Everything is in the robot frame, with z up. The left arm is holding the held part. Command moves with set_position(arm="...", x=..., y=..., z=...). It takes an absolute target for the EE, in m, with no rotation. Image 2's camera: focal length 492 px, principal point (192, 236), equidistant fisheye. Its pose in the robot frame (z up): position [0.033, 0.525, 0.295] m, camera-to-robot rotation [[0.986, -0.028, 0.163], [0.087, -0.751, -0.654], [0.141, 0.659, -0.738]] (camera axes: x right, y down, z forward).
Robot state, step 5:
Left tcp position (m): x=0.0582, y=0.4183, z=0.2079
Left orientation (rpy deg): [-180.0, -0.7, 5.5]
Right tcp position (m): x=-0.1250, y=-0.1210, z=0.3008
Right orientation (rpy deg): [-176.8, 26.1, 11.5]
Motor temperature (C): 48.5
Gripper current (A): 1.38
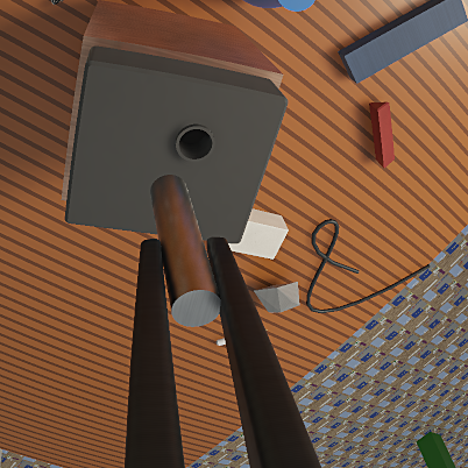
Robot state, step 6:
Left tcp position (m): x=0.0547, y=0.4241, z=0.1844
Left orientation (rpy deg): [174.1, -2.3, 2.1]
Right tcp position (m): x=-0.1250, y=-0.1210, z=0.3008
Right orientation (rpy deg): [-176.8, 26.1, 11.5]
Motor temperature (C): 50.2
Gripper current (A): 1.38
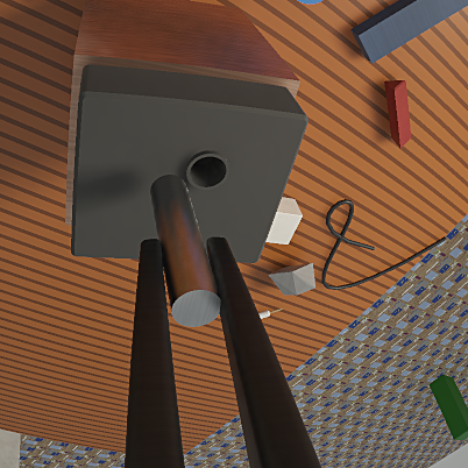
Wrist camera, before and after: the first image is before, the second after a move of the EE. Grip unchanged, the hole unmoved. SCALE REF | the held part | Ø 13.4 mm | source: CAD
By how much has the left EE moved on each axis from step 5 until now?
x=-0.0035, y=0.0058, z=-0.0235

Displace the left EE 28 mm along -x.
set_position(arm="left", x=0.0267, y=0.4241, z=0.1844)
